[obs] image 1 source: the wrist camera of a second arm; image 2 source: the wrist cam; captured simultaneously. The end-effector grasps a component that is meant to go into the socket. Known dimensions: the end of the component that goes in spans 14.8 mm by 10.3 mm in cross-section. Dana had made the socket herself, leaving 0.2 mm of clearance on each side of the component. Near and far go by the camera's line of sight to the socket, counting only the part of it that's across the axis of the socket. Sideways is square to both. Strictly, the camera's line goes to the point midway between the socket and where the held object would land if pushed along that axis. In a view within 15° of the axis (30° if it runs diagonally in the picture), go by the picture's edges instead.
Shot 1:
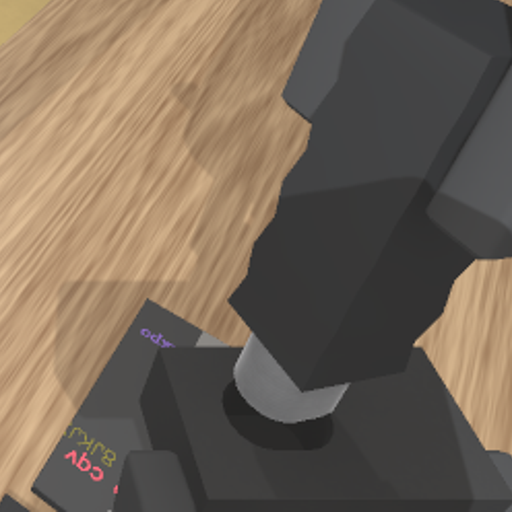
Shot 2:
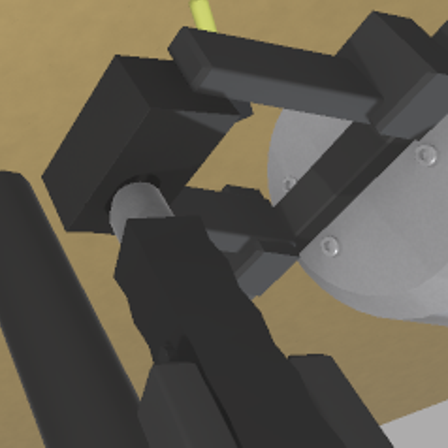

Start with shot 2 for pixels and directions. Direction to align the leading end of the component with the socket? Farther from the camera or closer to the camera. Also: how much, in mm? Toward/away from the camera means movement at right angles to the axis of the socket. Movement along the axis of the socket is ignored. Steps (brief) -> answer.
Shot 2: tip at (133, 206), socket at (132, 196)
Shot 1: tip at (283, 388), socket at (276, 412)
Let g be the gap along the axis, d the offset away from shot 2's camera, and s the offset to the right in shot 2
s ≈ -0.8 mm
In shot 2 it looks 2.0 mm out along the axis: 0.86 g + 0.5 d = 2.0
In shot 1 it looks 3.3 mm out along the axis: 0.59 g - 0.81 d - 0.01 s = 3.3
Solving: g = 3.3 mm, d = -1.7 mm
=> 1.7 mm farther
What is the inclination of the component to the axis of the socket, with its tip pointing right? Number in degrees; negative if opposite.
1
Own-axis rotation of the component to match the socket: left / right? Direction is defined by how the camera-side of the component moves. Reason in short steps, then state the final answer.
Across its tip, its midline runs from (111, 207) to (155, 205)
Matched to the socket, that would run from (113, 203) to (154, 209)
So it's rolled about 15° left
=> Right
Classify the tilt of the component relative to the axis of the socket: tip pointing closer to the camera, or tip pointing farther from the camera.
Farther
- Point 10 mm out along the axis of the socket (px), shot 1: (299, 374)
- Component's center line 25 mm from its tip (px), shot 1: (353, 261)
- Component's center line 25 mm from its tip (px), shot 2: (186, 305)
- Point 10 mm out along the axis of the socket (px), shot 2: (154, 234)
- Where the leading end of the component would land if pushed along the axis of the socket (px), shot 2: (126, 193)
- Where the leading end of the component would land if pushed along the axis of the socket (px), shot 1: (276, 400)
